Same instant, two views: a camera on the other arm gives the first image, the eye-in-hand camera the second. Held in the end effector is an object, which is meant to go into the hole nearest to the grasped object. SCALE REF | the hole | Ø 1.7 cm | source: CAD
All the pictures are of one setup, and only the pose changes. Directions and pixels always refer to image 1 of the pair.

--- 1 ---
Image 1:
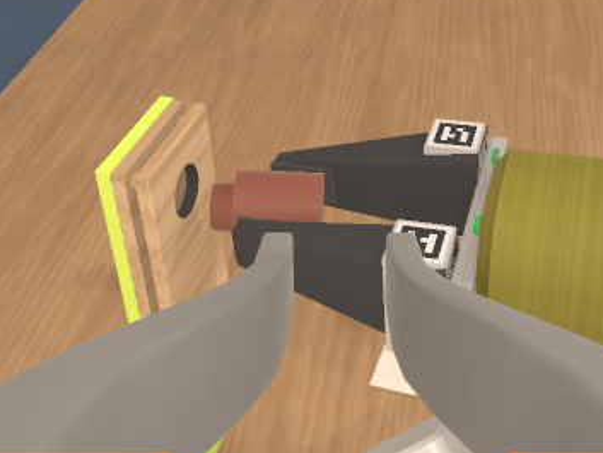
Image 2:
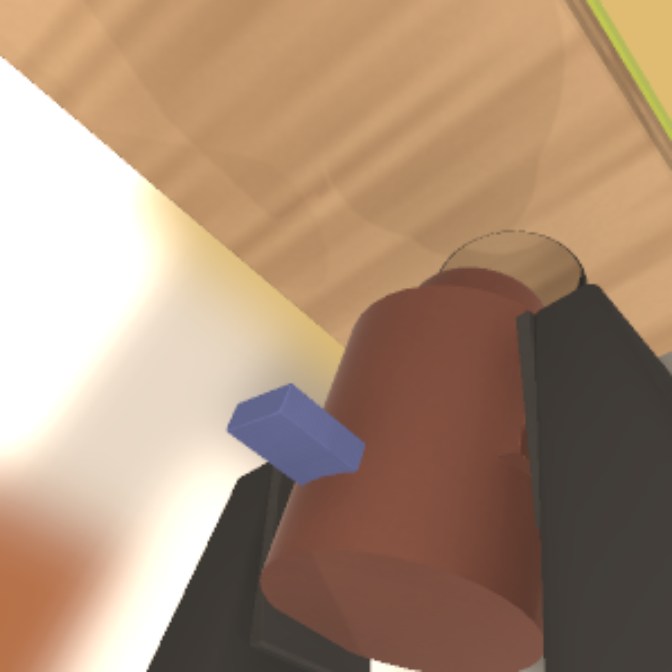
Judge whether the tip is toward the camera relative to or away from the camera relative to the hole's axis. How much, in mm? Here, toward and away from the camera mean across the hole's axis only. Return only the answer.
Away, 4 mm
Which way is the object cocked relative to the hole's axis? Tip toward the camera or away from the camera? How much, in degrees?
Toward, 12°
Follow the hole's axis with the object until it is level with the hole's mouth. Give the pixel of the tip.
(189, 202)
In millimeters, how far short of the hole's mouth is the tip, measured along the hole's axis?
8 mm

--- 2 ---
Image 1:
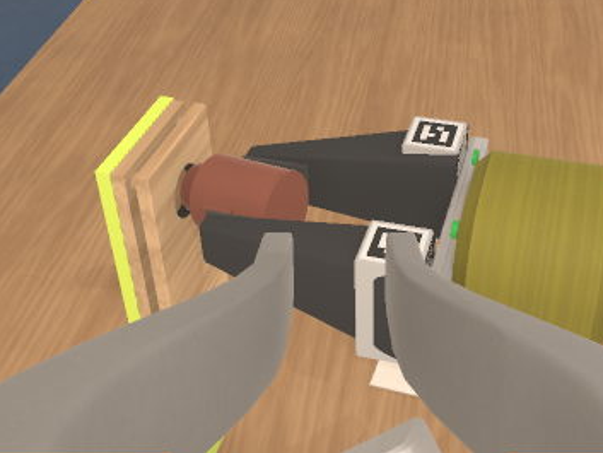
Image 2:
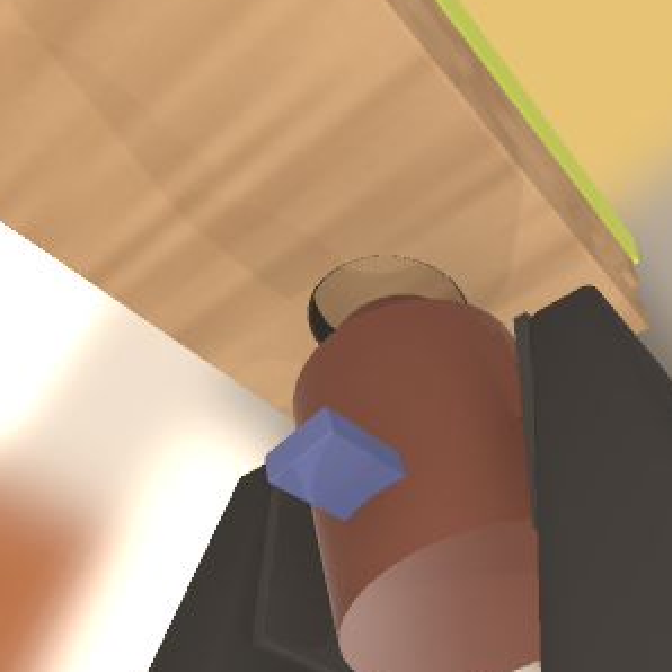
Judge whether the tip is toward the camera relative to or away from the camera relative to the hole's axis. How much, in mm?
Toward, 1 mm
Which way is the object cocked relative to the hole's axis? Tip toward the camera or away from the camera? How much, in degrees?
Away, 13°
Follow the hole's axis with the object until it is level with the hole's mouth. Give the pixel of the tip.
(187, 185)
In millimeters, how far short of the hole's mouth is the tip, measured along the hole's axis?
3 mm

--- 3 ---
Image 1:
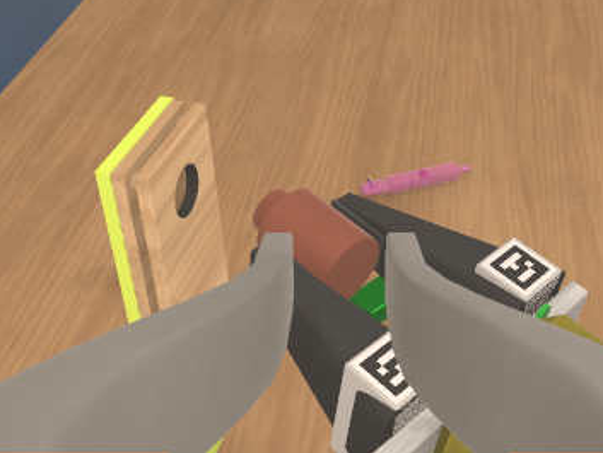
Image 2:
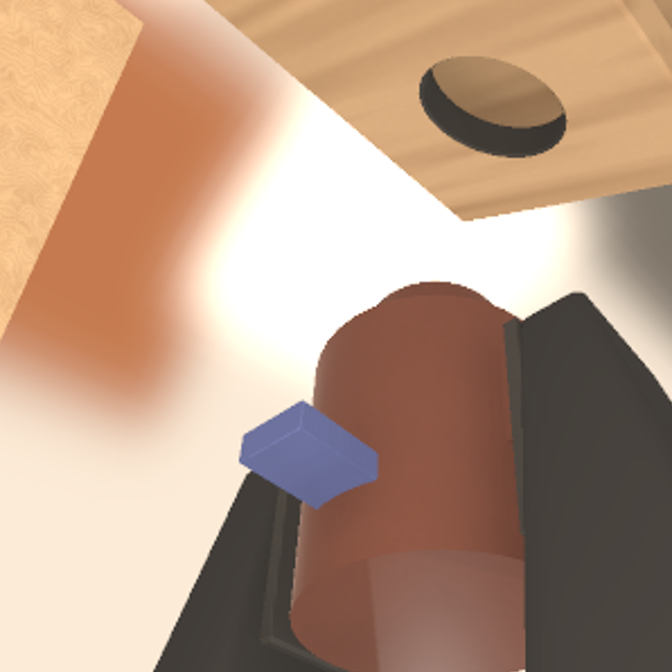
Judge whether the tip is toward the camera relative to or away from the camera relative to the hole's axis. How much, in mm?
Toward, 1 mm
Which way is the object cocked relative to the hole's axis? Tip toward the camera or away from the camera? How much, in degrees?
Away, 17°
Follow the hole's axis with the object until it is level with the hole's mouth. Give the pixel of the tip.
(184, 195)
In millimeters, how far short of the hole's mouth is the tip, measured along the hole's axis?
29 mm

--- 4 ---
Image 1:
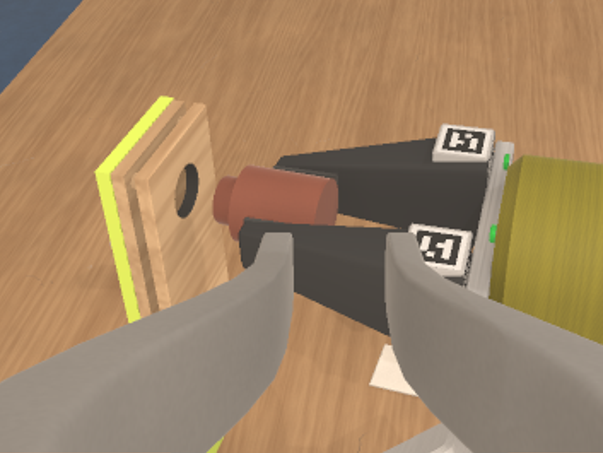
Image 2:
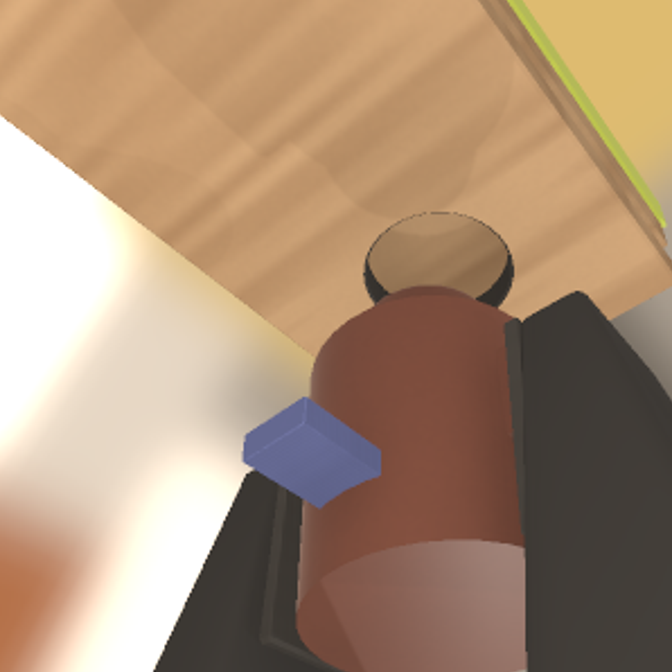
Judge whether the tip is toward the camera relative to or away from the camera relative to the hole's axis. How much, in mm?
Away, 2 mm
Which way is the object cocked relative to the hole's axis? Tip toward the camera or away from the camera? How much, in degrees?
Away, 1°
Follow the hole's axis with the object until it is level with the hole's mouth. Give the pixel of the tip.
(188, 193)
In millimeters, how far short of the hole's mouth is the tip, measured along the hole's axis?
12 mm

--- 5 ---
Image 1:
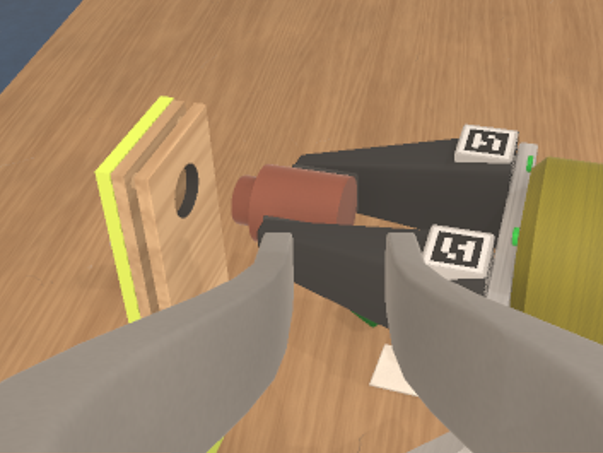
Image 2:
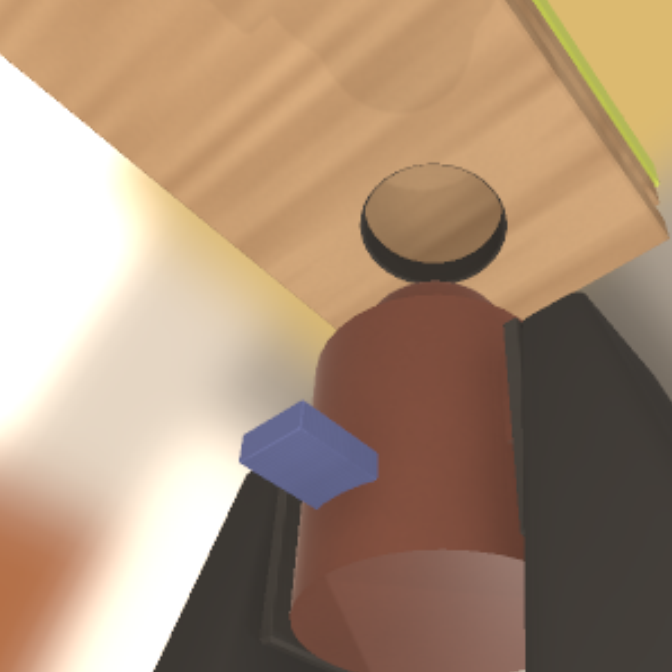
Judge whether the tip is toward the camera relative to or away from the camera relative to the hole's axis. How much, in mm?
0 mm
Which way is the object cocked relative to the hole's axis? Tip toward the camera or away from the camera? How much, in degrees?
0°
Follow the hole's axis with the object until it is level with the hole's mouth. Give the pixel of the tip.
(187, 190)
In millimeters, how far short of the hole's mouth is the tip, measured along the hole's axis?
18 mm
